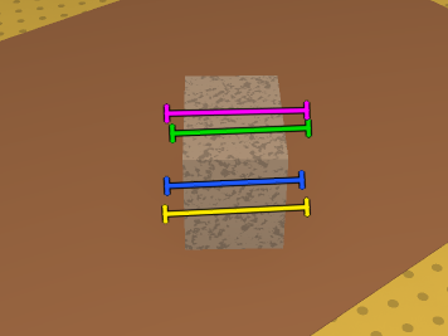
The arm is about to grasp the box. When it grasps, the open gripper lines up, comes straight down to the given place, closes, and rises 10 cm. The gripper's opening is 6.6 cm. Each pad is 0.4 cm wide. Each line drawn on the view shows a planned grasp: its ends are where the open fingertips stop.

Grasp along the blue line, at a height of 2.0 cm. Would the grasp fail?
No.
